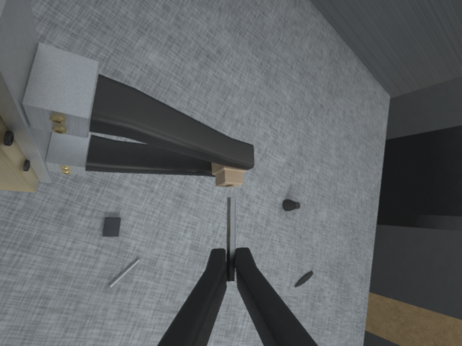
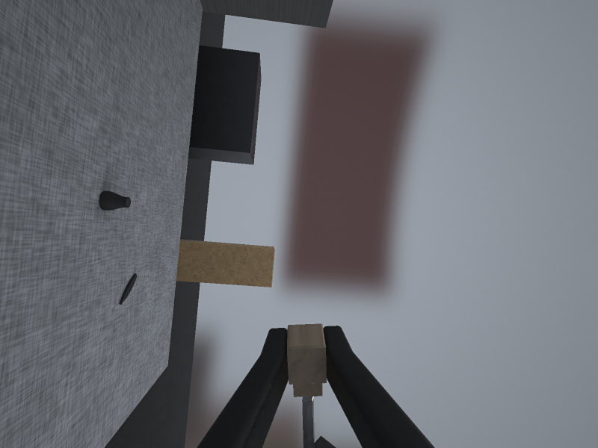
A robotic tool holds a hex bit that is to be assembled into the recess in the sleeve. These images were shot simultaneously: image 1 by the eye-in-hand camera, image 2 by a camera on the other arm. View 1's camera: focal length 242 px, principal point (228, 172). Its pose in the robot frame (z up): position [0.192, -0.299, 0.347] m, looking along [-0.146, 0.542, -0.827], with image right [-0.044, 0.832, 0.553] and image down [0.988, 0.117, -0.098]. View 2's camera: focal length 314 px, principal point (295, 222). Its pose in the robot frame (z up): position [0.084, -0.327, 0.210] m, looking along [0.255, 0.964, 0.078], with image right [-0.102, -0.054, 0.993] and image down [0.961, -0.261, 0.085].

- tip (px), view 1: (231, 197)
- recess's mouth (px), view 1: (229, 185)
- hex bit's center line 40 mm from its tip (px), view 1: (230, 272)
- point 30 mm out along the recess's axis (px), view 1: (231, 238)
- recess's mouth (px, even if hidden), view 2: (307, 385)
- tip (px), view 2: (307, 397)
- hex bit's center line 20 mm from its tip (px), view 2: (308, 437)
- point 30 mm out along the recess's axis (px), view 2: (309, 442)
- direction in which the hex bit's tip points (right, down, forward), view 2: [-0.03, -0.98, -0.22]
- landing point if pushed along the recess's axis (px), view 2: (307, 383)
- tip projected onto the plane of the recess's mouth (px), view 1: (231, 185)
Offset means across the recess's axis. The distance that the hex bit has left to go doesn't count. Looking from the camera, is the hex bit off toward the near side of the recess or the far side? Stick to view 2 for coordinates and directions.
Far side
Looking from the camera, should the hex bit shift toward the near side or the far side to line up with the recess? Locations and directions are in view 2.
Near side
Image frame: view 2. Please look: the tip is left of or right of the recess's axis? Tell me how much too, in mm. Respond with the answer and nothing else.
0.0 mm
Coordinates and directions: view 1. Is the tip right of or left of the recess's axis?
right
